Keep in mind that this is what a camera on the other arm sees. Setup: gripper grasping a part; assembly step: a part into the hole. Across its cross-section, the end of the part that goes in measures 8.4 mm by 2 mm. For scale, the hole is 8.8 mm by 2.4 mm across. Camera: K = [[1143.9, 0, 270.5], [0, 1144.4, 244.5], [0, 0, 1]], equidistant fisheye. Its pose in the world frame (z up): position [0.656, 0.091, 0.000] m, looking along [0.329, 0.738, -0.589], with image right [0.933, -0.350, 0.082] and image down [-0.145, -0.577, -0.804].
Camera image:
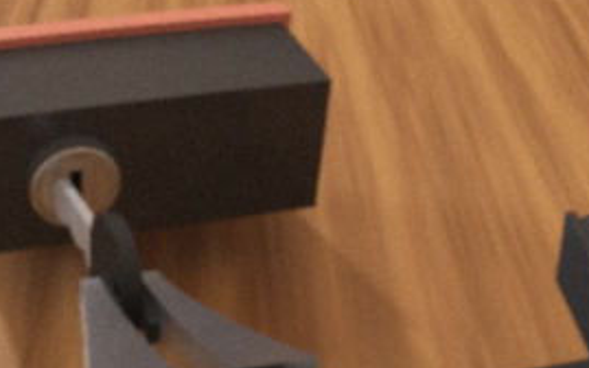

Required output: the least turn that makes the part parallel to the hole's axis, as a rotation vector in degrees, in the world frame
[10, 0, -3]
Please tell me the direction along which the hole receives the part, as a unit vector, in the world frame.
[0.00, 1.00, 0.00]
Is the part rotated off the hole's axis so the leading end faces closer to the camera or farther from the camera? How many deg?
farther, 9 deg
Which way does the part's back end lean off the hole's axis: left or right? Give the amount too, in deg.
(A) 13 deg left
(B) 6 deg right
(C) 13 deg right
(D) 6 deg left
B
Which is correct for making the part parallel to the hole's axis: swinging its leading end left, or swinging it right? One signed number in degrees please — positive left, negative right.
-6
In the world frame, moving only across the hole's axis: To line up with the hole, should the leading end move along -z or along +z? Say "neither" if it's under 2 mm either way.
neither
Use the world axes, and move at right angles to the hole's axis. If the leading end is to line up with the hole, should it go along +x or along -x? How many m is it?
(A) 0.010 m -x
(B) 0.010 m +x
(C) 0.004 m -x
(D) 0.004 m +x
D
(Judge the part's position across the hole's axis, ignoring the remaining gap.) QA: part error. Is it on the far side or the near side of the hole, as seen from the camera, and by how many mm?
Near side, 1 mm
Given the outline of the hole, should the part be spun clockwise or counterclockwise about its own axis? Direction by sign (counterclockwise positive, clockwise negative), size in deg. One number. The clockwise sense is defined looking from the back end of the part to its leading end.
3
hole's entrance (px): [76, 189]
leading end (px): [59, 193]
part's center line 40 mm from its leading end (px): [118, 283]
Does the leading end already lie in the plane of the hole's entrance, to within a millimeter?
yes
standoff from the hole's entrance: 0.000 m
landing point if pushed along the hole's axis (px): [58, 192]
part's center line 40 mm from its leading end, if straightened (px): [107, 319]
